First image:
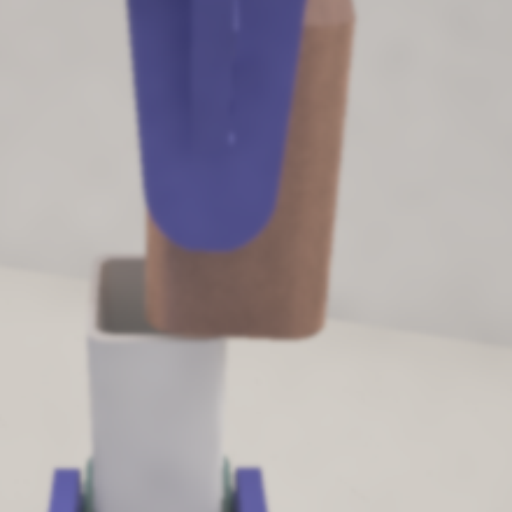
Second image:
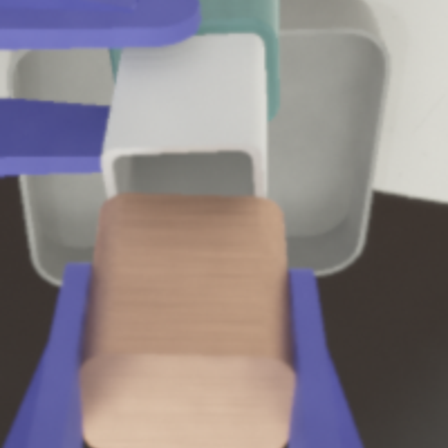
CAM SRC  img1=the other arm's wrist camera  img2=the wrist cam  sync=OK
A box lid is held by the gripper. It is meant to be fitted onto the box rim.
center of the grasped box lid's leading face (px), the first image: (238, 288)
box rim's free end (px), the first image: (156, 293)
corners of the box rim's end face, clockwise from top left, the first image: (93, 253), (219, 253), (229, 340), (84, 340)
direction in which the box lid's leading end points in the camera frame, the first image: [-0.02, 0.81, 0.59]
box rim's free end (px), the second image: (185, 191)
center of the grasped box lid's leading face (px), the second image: (191, 245)
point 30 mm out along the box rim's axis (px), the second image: (167, 384)
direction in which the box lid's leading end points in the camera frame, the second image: [0.00, -0.70, 0.72]
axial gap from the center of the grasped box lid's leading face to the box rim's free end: 1 mm
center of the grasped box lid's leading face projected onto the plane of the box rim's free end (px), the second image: (191, 242)
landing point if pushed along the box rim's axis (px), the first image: (238, 293)
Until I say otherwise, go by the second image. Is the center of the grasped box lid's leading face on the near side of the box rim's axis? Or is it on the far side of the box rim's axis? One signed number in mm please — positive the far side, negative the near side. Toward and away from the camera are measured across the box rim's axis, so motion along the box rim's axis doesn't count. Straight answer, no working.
8
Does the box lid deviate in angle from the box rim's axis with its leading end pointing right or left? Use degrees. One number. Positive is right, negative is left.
-2.0
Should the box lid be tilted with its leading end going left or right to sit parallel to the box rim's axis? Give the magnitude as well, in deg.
right, 2.0°
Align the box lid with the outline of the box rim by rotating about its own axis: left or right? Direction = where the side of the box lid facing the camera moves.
left
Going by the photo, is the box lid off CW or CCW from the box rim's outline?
It's off 6.3° CW.
